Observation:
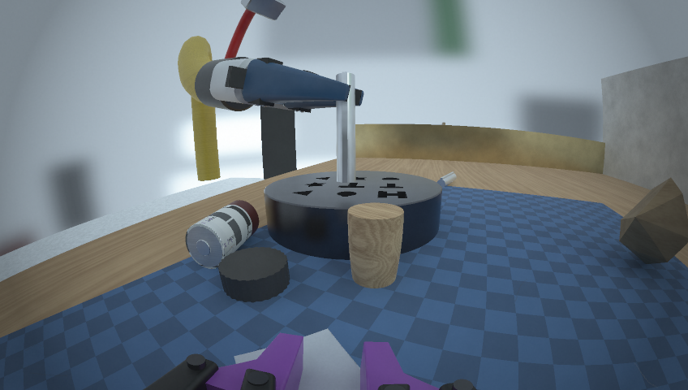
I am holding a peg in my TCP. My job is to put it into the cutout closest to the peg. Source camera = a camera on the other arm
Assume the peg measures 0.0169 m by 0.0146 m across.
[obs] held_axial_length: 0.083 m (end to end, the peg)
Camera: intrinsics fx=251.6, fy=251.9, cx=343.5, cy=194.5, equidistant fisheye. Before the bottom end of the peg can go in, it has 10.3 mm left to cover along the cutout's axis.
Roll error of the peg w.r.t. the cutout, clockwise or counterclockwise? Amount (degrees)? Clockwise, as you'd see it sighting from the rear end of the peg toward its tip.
Counterclockwise, 4 degrees

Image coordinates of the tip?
(346, 181)

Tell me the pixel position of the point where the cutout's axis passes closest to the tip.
(346, 180)

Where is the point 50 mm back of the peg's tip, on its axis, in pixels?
(345, 116)

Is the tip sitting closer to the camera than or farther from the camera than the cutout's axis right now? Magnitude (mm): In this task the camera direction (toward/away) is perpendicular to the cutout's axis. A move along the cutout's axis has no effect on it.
Can't tell exactly from this view: somewhere between 11.0 mm closer and 3.0 mm farther. A closer look or another angle would help.

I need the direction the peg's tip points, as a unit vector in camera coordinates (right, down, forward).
[0.01, 0.99, 0.16]

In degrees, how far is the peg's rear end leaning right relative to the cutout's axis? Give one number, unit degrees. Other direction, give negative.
1

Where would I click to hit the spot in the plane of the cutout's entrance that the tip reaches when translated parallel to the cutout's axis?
(346, 194)

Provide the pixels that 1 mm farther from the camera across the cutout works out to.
0.3

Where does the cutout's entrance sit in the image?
(346, 193)
